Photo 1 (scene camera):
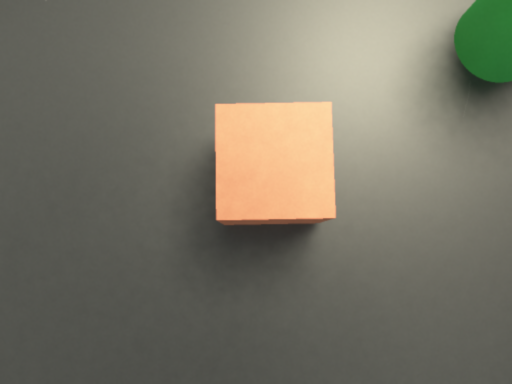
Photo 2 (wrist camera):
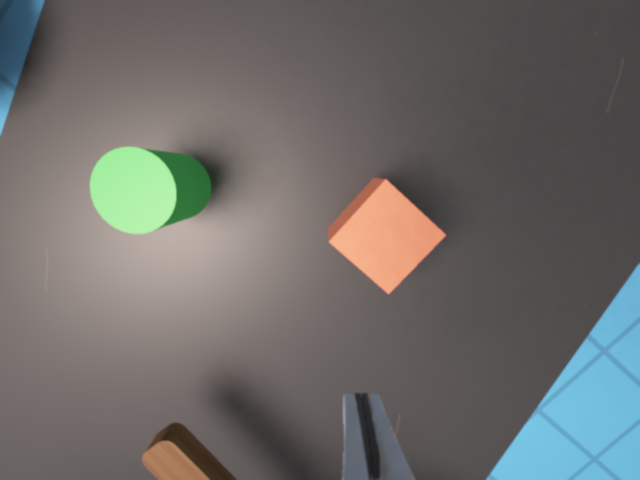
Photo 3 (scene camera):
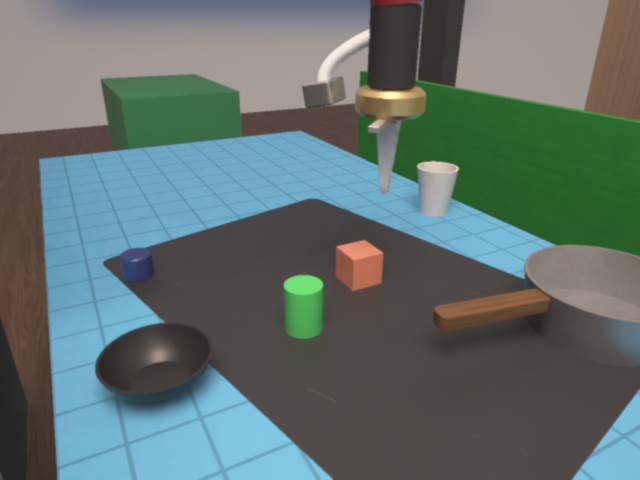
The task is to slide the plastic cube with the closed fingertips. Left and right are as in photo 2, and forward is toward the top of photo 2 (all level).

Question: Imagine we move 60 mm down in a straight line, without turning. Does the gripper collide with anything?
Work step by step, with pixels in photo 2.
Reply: Path of the gripper's tip: (360, 401) to (346, 317)
Height above the table: 127 mm to 67 mm
Nothing is in the way.
Answer: No.
